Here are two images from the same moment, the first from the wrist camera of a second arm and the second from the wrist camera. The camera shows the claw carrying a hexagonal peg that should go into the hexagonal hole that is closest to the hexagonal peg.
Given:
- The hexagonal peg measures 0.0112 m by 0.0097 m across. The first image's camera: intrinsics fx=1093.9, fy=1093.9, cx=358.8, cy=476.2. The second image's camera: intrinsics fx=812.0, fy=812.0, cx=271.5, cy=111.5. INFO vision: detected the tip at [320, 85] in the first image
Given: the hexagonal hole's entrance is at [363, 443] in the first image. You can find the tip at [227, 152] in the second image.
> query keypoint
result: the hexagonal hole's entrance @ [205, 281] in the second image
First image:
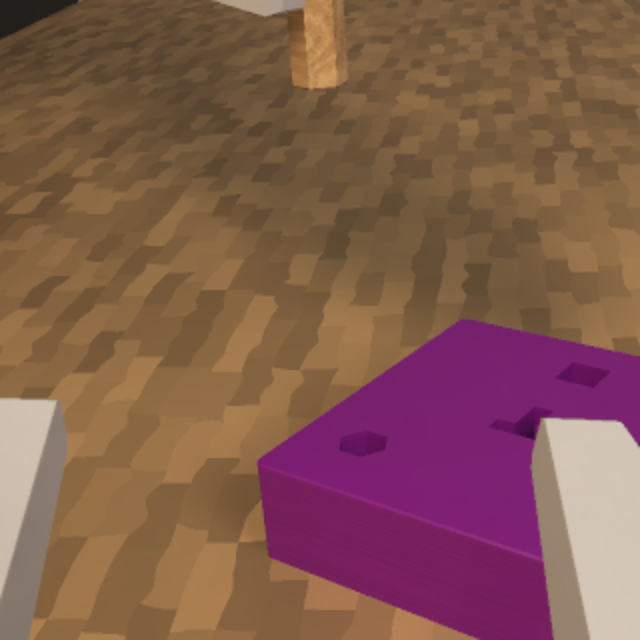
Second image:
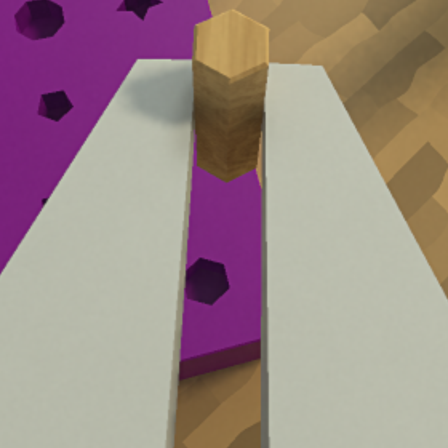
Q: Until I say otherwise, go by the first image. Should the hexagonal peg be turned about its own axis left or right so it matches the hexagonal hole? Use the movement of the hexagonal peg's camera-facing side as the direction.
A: Right
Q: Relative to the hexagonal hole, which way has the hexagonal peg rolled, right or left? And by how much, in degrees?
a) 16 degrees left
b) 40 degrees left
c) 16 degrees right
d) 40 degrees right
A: a
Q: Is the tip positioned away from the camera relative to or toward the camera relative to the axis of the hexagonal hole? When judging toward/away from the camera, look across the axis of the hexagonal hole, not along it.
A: Toward
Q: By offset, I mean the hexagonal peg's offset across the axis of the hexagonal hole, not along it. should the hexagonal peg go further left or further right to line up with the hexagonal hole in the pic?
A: further right
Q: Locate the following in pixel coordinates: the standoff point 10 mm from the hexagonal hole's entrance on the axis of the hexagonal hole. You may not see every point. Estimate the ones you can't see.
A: [361, 407]
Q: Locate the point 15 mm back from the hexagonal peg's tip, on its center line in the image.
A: [314, 5]
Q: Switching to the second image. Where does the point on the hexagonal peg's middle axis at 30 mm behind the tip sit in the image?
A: [230, 60]
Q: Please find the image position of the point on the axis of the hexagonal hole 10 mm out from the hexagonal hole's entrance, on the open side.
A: [205, 270]
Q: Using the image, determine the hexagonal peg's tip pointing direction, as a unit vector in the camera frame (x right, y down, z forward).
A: [-0.06, 0.45, 0.89]
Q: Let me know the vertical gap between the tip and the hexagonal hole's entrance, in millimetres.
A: 84.7 mm
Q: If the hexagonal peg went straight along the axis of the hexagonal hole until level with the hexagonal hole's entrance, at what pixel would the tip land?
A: [223, 285]
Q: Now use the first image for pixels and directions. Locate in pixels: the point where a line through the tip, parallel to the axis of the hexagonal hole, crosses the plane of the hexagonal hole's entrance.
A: [346, 448]
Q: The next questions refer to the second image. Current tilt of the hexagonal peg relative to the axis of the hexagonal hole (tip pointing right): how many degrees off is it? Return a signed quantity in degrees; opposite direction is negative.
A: 0
